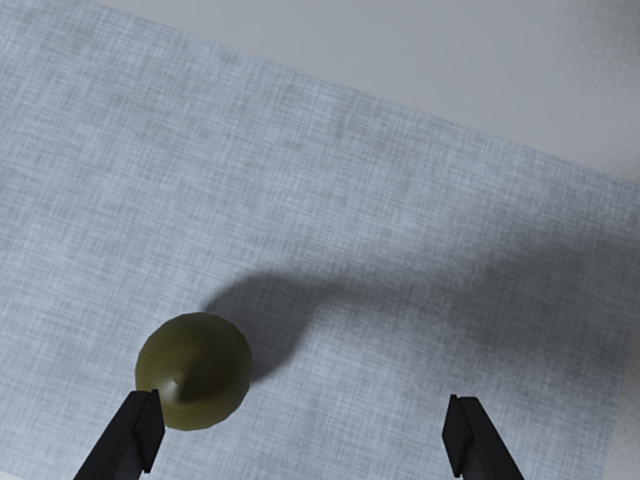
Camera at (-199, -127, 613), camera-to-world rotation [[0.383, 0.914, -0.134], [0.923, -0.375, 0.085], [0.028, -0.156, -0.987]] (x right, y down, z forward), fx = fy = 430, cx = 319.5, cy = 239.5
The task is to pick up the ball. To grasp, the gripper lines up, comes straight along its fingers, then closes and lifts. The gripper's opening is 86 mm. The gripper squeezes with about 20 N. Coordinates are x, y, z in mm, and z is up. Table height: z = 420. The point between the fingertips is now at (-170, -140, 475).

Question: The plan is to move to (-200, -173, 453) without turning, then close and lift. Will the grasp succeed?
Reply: Yes

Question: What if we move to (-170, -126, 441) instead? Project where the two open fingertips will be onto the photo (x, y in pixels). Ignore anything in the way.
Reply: (226, 374) and (449, 378)

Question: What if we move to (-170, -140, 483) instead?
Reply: (152, 414) and (453, 419)

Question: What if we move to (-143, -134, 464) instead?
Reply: (219, 476) and (485, 479)
